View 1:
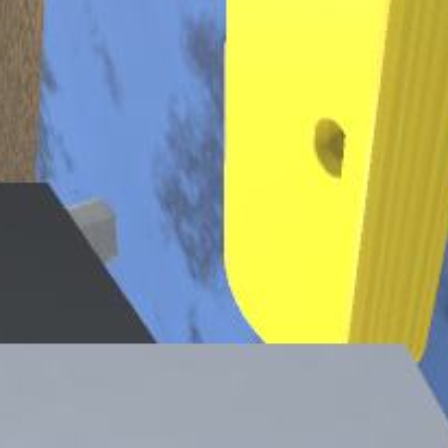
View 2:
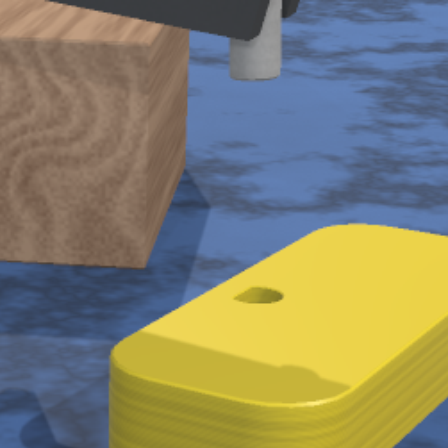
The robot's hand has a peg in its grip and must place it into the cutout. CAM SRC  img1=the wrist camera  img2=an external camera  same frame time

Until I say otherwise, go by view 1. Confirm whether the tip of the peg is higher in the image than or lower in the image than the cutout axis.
lower

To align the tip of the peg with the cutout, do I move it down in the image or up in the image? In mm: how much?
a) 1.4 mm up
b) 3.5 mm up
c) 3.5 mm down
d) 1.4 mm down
a

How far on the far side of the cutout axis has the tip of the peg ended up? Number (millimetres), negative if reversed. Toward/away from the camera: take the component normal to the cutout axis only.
-2.1

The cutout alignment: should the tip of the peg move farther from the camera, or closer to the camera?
farther

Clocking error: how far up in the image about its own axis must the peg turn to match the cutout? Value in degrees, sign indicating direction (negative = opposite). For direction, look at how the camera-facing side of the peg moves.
0
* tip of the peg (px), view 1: (109, 227)
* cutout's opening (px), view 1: (330, 148)
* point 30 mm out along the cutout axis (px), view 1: (151, 204)
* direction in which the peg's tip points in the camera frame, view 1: [0.93, -0.29, 0.23]
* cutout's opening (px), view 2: (256, 294)
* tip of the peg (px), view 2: (253, 76)
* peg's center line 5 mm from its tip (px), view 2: (253, 46)
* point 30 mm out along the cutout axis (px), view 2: (264, 124)
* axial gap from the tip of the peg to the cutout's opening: 37.8 mm
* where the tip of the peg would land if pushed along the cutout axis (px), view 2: (242, 292)
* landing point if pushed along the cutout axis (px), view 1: (341, 155)

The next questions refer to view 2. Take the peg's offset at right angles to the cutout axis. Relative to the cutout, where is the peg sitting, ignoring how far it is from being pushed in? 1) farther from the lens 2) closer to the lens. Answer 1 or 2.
1
